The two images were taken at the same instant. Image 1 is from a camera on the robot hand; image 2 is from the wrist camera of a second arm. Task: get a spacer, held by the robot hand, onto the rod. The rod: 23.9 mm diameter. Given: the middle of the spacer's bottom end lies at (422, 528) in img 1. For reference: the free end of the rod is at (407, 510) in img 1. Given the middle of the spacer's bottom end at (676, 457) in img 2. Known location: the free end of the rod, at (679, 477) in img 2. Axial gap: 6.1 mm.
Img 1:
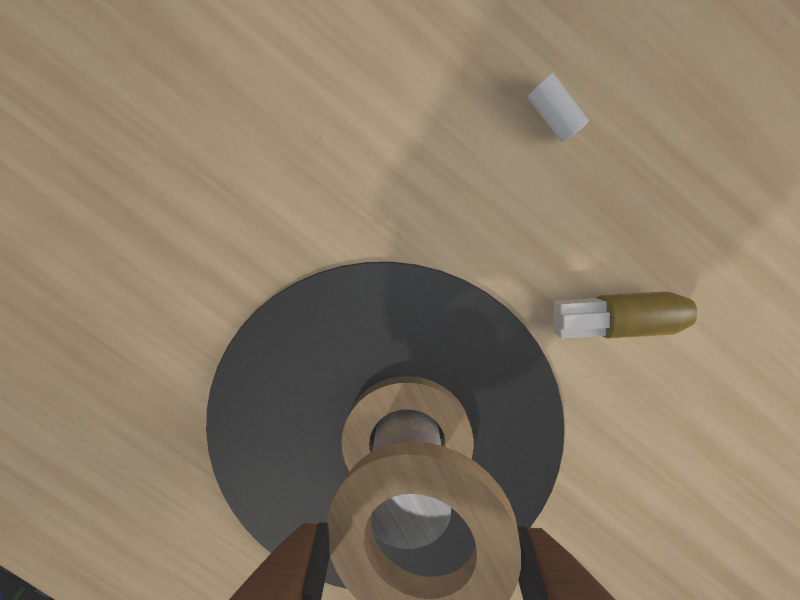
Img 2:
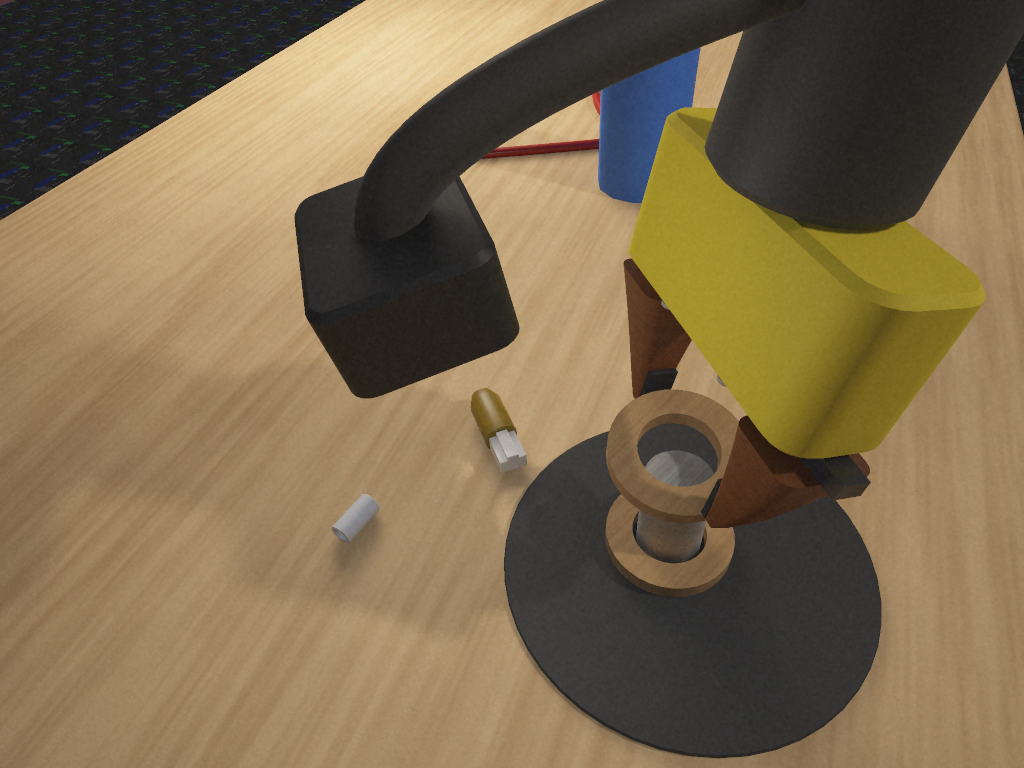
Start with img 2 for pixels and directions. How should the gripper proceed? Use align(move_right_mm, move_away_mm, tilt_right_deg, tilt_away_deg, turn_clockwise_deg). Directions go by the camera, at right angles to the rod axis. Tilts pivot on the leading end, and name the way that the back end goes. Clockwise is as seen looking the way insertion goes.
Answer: align(2.2, -3.2, -4, 10, 0)
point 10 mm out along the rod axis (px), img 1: (407, 539)
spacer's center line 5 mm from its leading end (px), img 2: (678, 450)
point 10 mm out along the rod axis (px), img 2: (682, 459)
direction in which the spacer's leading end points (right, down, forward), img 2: [0.05, 0.56, 0.82]
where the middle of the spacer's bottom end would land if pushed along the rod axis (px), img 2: (674, 469)
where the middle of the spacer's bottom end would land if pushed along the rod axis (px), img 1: (421, 510)
